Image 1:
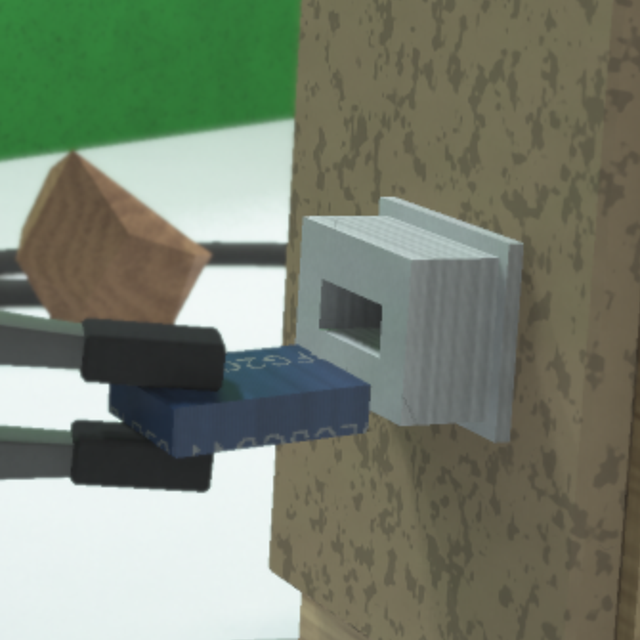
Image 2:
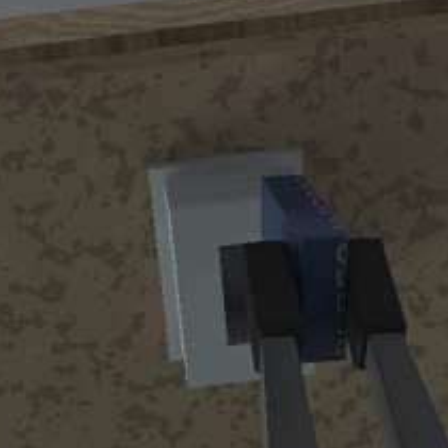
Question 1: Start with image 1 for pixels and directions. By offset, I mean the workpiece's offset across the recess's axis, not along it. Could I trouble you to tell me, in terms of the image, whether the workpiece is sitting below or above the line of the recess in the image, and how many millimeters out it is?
Below, 8 mm
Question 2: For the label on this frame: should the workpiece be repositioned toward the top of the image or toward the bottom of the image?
Top
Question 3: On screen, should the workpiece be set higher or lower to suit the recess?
higher
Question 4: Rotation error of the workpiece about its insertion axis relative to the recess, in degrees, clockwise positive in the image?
+5
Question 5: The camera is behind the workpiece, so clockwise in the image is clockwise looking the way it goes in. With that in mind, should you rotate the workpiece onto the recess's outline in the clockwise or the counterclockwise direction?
Rotate it in the counterclockwise direction.
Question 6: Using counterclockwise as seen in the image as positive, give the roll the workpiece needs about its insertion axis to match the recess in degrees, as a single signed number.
5
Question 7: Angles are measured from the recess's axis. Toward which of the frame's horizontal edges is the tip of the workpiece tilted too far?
Toward the top edge
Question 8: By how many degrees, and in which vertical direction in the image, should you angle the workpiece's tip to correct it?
4° down
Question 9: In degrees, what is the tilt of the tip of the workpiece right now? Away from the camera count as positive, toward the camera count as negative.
+5°
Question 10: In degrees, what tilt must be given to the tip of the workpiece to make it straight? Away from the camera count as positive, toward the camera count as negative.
-5°
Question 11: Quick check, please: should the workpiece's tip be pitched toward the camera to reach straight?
Yes
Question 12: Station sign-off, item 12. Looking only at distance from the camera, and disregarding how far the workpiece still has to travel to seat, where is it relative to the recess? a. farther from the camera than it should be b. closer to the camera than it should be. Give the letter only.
b
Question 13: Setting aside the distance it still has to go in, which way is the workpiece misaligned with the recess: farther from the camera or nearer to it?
Nearer
